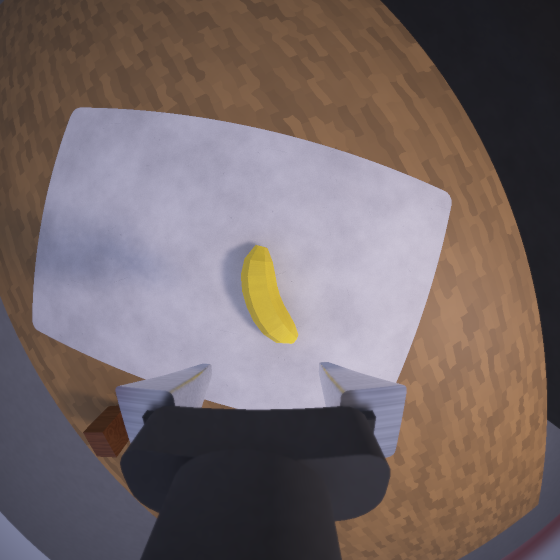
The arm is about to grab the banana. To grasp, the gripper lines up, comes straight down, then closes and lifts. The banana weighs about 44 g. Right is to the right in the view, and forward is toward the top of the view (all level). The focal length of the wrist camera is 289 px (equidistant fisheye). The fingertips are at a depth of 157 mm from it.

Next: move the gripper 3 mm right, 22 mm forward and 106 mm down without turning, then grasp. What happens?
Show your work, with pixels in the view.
Open fingertips: (240, 297) and (307, 296)
Their height above the table: 10 mm
Way in: clear.
The fingers overlap it by 18 mm from their tips.
Width at the pads: 33 mm
Once gripped, the pads press on it about 10° from head-on.
Weight: about 44 g
Center of mass: (266, 300), 1 mm horizontally from the middle of where it's gripped
The pads can hold that.
Answer: It's held firmly, and lifts cleanly.
